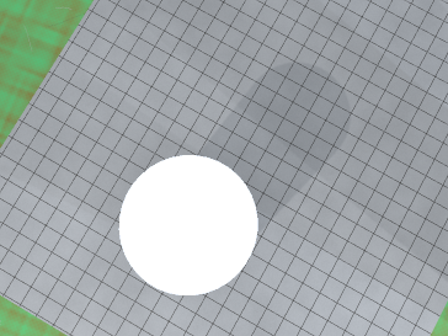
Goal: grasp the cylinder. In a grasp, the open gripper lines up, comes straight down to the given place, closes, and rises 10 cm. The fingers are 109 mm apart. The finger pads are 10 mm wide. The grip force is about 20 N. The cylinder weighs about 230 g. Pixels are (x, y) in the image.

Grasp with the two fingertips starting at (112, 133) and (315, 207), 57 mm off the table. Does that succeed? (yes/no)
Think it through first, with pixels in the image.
Way in: clear.
The fingers overlap it by 38 mm from their tips.
They meet a corner or a slope.
That's too steep for friction to hold.
Answer: no
